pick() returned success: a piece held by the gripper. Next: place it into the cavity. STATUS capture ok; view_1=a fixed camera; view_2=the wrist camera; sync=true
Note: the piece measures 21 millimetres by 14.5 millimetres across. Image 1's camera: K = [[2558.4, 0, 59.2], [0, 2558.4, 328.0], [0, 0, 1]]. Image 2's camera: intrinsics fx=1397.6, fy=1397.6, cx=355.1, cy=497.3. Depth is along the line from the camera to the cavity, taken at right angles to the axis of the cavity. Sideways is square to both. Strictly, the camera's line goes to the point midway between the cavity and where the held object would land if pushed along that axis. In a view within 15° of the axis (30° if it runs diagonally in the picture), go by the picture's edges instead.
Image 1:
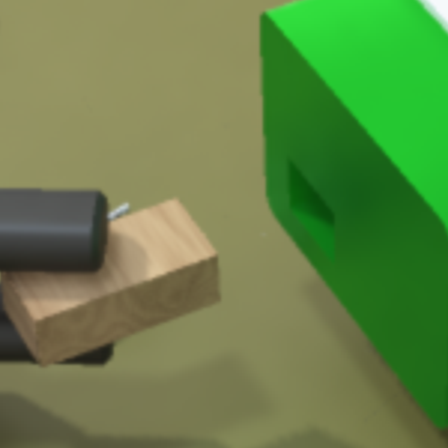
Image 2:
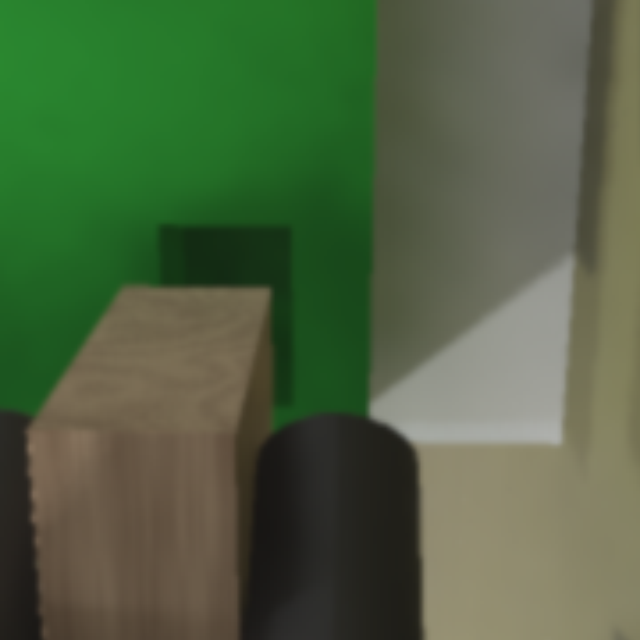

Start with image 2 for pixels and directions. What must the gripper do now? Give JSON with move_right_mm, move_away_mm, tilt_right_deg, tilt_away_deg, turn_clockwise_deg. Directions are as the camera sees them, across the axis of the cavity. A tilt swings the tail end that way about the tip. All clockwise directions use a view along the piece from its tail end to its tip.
{"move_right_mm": 0.2, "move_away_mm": -0.3, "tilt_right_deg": 0, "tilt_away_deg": 0, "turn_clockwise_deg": 0}
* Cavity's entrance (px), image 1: (311, 210)
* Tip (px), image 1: (198, 249)
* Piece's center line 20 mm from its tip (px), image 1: (117, 279)
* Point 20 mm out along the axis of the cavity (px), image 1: (231, 239)
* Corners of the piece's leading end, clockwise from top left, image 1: (176, 197), (218, 254), (220, 301), (180, 245)
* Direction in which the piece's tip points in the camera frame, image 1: [0.91, -0.34, 0.23]
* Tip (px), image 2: (200, 389)
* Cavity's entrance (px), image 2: (227, 318)
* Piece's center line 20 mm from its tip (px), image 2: (176, 457)
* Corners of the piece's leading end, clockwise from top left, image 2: (123, 286), (270, 288), (272, 487), (133, 485)
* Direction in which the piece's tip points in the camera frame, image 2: [0.00, -0.37, 0.93]
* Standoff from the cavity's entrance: 28.0 mm
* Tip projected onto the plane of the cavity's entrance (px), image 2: (224, 320)
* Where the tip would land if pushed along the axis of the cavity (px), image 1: (310, 209)
